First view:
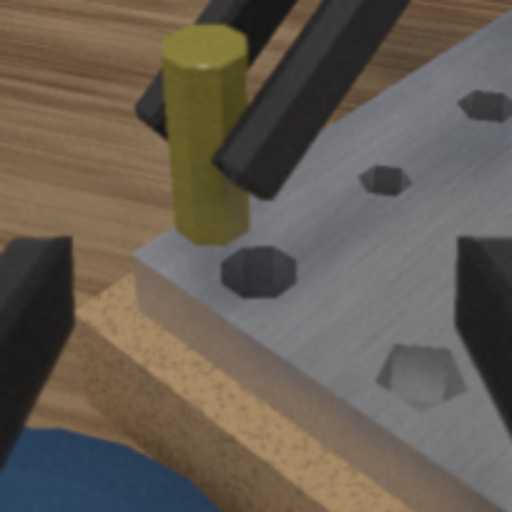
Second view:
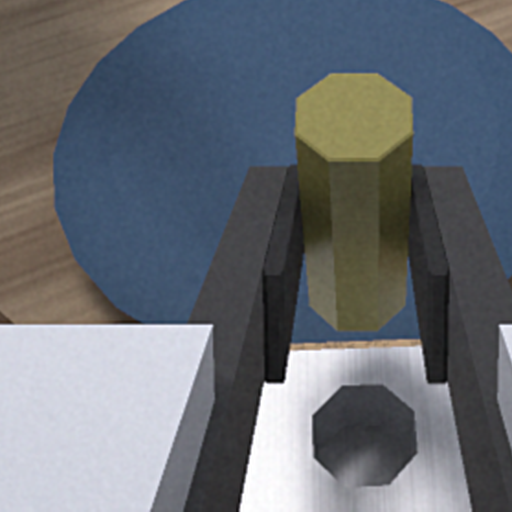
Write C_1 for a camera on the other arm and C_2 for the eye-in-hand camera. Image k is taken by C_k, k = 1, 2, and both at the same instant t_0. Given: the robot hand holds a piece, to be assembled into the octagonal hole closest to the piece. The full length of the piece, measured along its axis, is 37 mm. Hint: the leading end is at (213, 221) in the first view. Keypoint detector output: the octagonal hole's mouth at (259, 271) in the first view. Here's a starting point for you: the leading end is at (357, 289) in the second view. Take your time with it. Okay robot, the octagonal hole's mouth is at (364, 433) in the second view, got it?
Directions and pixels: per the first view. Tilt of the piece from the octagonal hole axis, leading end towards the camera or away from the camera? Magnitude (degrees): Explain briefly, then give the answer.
Leading end at (213, 221)
30 mm back along its center line: (206, 83)
If it were straight, that would be at (206, 82)
The difference has a component of 1.1 px towards the camera
At about 3.2 px/mm, that's 1.1 / 3.2 = 0.3 mm
Its upper end leans asin(0.3 / 30) = 1° that way, so its leading end points away from the camera
=> away, 1°

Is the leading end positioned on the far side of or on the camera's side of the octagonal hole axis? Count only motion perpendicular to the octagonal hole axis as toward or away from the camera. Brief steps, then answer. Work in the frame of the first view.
The first view: leading end at (213, 221), octagonal hole at (259, 271)
The second view: leading end at (357, 289), octagonal hole at (364, 433)
Let g be the gap along the axis, d the offset away from the first view's camera, and s the offset to the right in the first view
s ≈ -8.3 mm
In the first view it looks 9.2 mm out along the axis: 0.74 g + 0.67 d + 0.02 s = 9.2
In the second view it looks 19.2 mm out along the axis: 0.4 g - 0.6 d - 0.69 s = 19.2
Solving: g = 20.6 mm, d = -8.7 mm
=> camera's side

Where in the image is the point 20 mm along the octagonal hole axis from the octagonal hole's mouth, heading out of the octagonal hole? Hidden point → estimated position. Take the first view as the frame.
(257, 193)

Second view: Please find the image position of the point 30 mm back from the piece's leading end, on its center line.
(354, 155)

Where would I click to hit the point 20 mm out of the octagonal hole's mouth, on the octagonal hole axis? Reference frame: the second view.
(364, 370)

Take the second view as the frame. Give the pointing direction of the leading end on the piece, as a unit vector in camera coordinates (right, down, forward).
[0.01, 0.70, 0.72]

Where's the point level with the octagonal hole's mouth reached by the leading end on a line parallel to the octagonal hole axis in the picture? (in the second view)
(357, 358)

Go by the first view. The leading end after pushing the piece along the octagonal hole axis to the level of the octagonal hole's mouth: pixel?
(217, 304)
